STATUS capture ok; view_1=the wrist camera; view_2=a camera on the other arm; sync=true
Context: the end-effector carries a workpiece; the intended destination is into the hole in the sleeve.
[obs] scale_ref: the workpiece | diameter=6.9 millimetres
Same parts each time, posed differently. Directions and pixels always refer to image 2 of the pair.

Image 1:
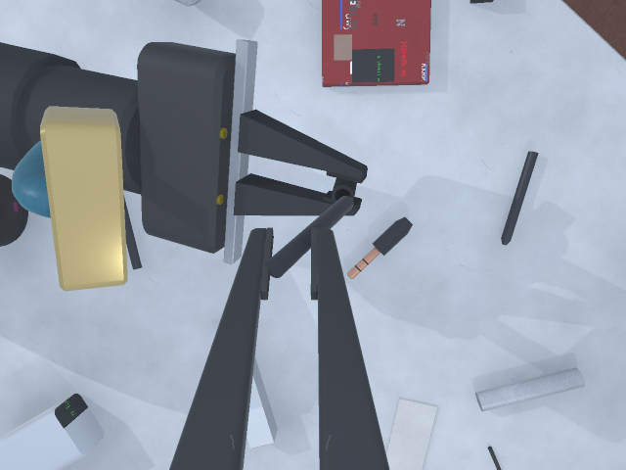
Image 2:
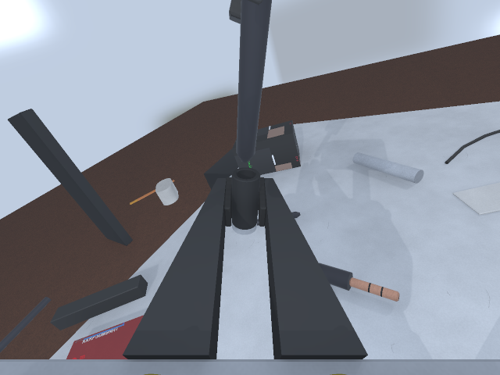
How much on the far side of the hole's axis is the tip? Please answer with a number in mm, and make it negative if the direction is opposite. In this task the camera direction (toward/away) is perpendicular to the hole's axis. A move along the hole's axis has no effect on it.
3

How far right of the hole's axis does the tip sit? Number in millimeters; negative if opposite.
-1

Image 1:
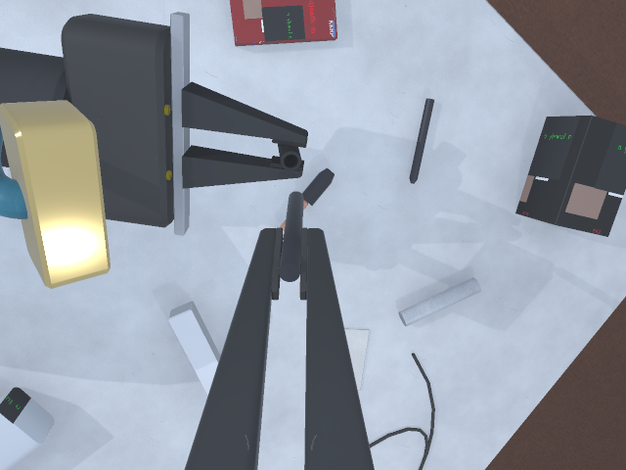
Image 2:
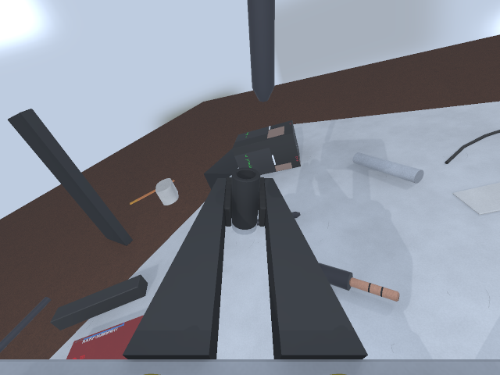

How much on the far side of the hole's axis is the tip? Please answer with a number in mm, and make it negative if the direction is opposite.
1

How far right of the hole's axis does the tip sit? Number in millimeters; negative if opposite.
5
